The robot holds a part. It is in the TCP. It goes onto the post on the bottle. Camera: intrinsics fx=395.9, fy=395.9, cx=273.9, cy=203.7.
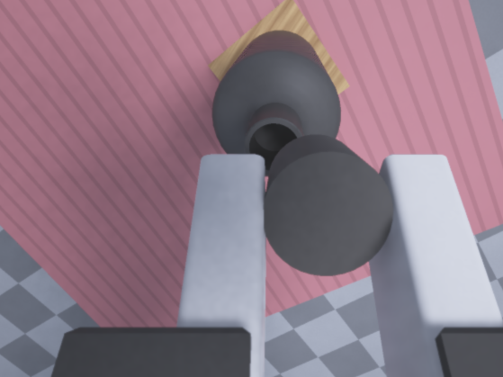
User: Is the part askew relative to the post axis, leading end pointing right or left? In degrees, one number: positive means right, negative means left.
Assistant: -1
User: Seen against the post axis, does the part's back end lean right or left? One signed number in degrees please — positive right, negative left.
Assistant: 1
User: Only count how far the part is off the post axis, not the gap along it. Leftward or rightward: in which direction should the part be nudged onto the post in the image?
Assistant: Leftward
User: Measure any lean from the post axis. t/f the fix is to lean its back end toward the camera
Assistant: false
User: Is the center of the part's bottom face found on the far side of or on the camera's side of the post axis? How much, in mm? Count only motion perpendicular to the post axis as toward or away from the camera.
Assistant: far side, 0.6 mm
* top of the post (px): x=274, y=147
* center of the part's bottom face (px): x=314, y=180
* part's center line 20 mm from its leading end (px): x=324, y=209
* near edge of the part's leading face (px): x=313, y=134
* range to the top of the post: 9.6 cm
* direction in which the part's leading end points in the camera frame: [0.02, -0.27, 0.96]
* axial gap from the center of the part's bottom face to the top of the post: 18.9 mm
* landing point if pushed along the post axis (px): x=309, y=148
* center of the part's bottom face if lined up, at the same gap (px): x=271, y=180
